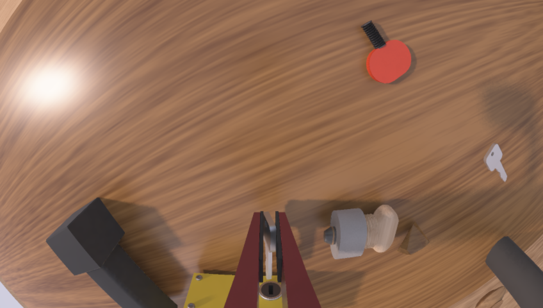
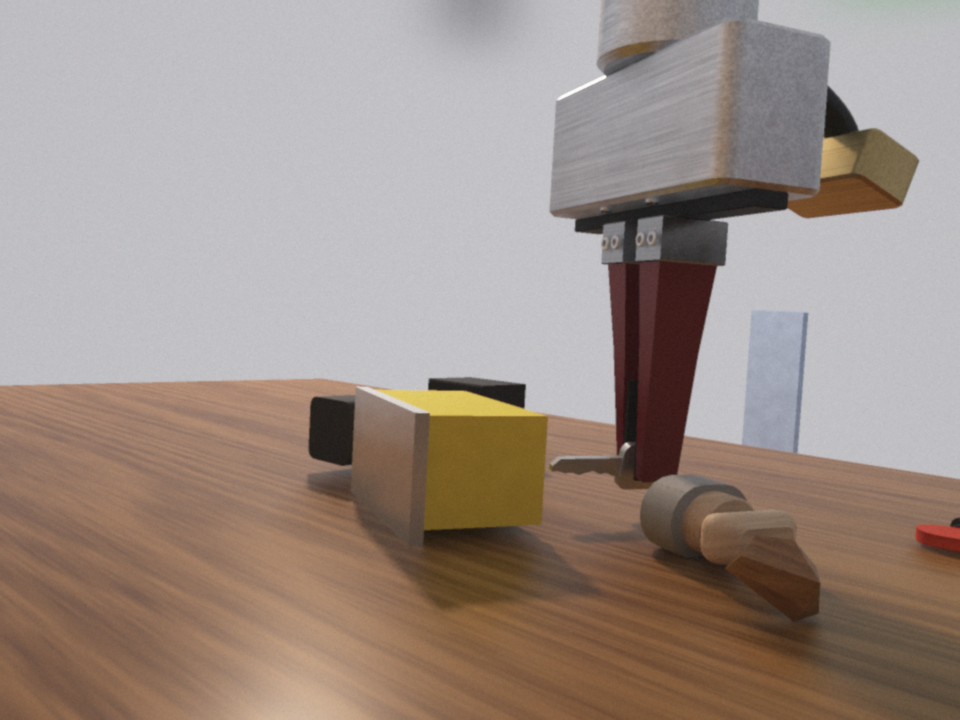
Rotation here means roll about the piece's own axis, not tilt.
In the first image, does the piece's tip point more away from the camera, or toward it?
away

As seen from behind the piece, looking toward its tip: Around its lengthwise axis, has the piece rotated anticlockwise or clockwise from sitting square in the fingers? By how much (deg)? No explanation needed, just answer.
15 deg anticlockwise

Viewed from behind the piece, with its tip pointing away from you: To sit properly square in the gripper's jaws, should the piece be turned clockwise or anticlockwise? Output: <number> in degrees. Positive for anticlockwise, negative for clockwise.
-15
